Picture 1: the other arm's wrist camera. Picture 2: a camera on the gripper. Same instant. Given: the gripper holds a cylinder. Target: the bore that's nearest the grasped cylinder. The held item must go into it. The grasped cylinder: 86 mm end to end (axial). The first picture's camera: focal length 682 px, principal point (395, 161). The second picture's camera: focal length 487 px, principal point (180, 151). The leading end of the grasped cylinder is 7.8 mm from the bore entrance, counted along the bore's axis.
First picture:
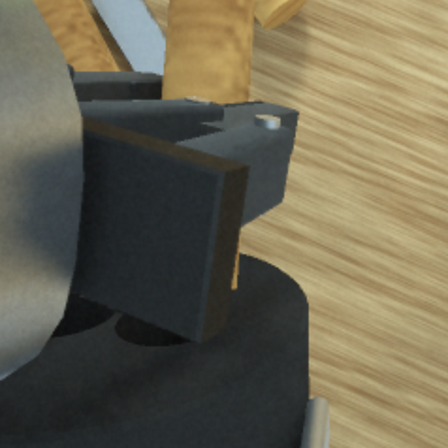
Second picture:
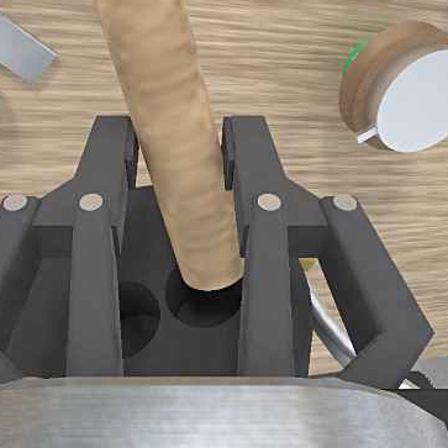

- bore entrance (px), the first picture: (171, 320)
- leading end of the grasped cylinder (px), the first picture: (192, 286)
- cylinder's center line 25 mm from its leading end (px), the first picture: (200, 176)
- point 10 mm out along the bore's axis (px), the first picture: (169, 279)
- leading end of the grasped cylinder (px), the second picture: (214, 266)
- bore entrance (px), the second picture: (204, 288)
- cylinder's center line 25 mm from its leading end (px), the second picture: (194, 193)
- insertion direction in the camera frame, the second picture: [0.14, 0.69, 0.71]
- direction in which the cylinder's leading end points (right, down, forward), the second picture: [0.25, 0.87, 0.42]
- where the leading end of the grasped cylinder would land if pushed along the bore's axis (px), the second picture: (217, 279)
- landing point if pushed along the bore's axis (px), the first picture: (193, 318)
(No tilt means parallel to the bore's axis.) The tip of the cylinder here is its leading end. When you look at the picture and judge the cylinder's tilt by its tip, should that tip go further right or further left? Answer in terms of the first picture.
The tip should go further right.
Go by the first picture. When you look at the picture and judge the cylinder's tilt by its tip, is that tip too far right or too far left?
The tip is too far left.
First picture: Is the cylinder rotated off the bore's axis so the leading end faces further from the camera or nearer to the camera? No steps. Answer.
nearer
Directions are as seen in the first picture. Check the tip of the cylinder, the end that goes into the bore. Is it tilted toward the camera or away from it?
Toward the camera
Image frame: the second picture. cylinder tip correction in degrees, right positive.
-4
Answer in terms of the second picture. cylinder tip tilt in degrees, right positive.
4
